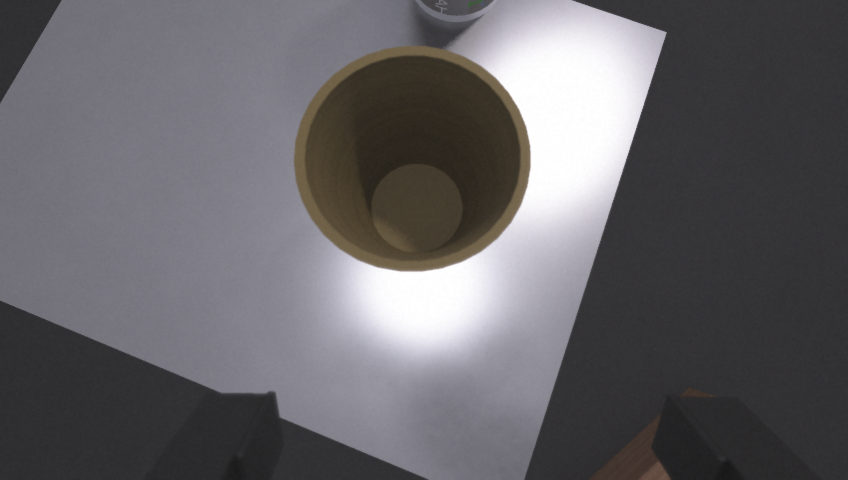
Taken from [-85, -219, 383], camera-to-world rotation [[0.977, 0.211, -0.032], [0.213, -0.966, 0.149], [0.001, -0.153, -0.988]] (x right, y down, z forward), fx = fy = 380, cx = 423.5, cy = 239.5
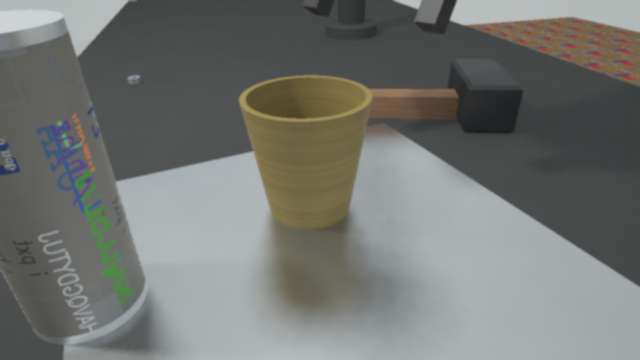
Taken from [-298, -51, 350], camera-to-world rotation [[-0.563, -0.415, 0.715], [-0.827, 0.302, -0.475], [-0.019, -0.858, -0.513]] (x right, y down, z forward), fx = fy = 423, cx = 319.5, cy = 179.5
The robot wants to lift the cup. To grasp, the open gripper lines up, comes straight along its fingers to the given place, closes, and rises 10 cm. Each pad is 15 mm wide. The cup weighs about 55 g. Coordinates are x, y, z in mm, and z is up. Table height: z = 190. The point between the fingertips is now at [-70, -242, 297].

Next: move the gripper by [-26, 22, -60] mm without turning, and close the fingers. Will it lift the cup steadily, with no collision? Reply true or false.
false

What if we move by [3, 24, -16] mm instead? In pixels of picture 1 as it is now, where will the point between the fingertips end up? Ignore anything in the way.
[492, 309]

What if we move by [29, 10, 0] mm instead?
[609, 399]

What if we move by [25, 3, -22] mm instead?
[553, 404]

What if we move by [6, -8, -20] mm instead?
[477, 434]
